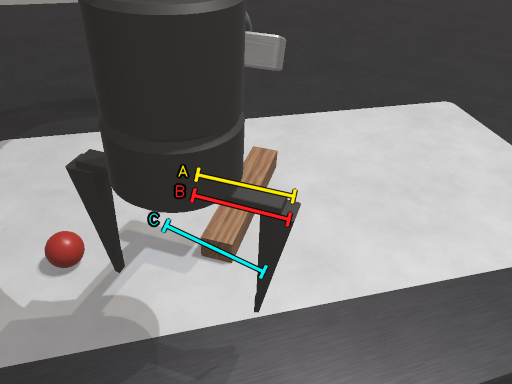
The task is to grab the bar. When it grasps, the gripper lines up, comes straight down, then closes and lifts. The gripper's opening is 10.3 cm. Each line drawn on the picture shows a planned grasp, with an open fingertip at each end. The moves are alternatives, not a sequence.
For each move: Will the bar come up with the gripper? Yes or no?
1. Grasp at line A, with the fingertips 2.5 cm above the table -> No
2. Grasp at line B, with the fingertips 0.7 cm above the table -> Yes
